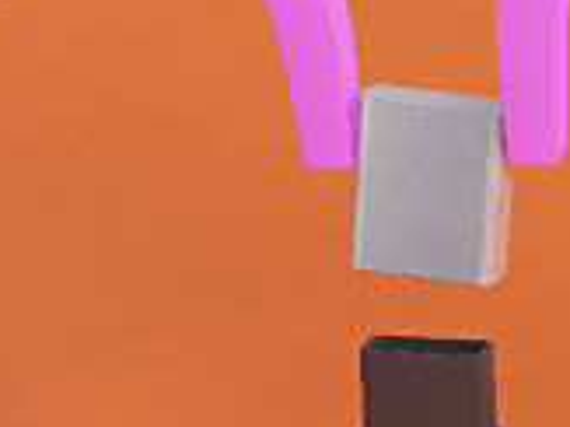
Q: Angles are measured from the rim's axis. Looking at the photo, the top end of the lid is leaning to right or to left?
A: right
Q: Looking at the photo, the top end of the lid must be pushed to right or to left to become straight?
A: left
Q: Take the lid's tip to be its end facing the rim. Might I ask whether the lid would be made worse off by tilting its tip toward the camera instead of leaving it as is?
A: Yes
